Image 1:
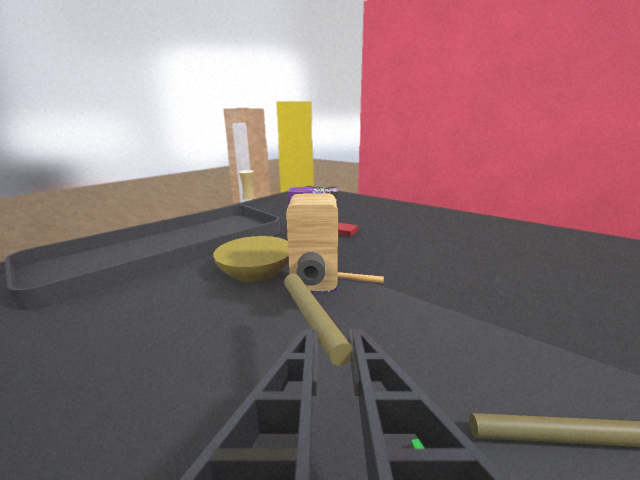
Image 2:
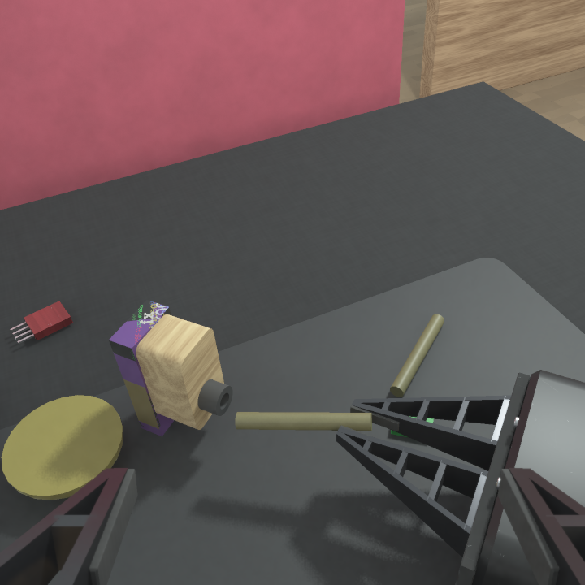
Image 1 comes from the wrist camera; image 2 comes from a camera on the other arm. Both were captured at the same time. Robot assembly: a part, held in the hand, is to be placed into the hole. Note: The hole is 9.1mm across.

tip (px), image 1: (292, 281)
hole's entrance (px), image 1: (310, 272)
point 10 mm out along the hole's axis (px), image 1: (310, 281)
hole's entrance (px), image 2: (224, 401)
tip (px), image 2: (237, 420)
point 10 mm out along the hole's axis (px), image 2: (240, 407)
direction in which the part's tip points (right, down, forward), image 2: [-0.98, 0.03, 0.19]
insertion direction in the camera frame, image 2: [-0.89, -0.26, 0.37]
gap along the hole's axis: 14 mm
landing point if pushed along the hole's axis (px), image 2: (214, 411)
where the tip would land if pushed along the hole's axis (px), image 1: (294, 269)
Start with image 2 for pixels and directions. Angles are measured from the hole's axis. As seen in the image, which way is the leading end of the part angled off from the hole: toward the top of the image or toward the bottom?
bottom
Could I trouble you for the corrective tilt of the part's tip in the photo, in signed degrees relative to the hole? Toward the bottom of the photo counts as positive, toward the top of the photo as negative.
-19°
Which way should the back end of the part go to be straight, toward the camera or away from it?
Toward the camera, by 6°.
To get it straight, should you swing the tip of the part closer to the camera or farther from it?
farther
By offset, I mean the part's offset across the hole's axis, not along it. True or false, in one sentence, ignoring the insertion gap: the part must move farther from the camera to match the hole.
True, it must move farther from the camera.
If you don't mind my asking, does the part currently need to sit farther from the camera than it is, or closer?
farther
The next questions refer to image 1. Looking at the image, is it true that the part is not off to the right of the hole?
Yes
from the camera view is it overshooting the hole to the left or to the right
to the left
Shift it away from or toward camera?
Away
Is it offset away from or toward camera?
Toward
